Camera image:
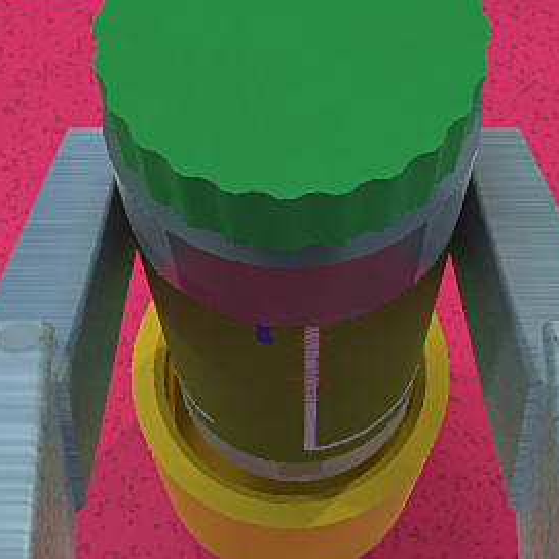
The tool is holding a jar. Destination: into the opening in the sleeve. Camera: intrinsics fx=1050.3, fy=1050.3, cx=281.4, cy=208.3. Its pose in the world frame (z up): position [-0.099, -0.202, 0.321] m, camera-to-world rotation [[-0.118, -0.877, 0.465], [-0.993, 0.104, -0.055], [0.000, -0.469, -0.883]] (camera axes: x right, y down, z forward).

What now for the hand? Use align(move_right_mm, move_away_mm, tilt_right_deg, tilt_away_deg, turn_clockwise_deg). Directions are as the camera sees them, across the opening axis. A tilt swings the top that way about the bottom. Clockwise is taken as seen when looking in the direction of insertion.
align(-1.3, 1.2, 1, -1, 0)
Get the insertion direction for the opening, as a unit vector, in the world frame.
[0.00, 0.00, -1.00]
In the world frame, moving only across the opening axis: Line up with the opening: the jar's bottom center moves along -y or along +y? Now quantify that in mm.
1.1 mm +y
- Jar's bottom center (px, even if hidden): (296, 368)
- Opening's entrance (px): (290, 365)
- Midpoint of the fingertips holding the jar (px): (293, 187)
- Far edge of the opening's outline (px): (293, 251)
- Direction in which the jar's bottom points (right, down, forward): [0.02, 0.48, 0.88]
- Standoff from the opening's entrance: 1.7 mm
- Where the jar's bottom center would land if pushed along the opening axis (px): (296, 371)
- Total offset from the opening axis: 1.8 mm
